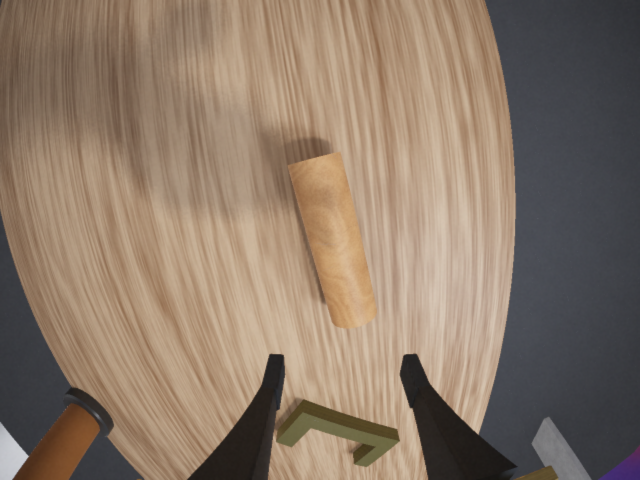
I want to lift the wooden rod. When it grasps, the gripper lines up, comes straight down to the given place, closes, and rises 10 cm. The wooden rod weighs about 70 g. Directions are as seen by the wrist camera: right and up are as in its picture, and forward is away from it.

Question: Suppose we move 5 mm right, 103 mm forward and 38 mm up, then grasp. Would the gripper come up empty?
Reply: No.
